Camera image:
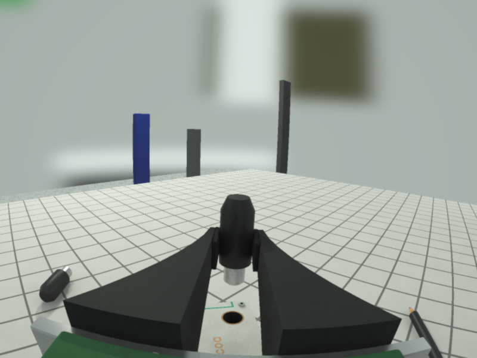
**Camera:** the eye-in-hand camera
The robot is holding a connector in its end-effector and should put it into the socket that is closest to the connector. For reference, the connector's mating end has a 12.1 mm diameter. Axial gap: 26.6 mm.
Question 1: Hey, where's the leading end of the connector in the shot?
(233, 281)
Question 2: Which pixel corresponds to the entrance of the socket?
(232, 317)
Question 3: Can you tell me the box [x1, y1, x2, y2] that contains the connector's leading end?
[226, 278, 241, 285]
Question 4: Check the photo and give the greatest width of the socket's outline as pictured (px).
20
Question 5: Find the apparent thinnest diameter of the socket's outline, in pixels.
12
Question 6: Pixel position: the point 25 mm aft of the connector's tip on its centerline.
(236, 243)
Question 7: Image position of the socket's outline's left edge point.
(222, 317)
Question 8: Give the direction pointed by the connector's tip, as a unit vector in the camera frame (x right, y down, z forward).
[-0.05, 0.98, 0.20]
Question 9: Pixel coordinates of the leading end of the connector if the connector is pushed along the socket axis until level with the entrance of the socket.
(232, 316)
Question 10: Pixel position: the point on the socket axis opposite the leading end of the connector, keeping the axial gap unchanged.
(233, 282)
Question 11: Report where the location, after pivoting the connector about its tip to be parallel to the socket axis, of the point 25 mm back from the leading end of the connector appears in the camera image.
(235, 243)
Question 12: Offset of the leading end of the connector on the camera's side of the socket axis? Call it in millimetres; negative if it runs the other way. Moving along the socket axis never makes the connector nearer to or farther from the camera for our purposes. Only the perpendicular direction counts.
-0.9
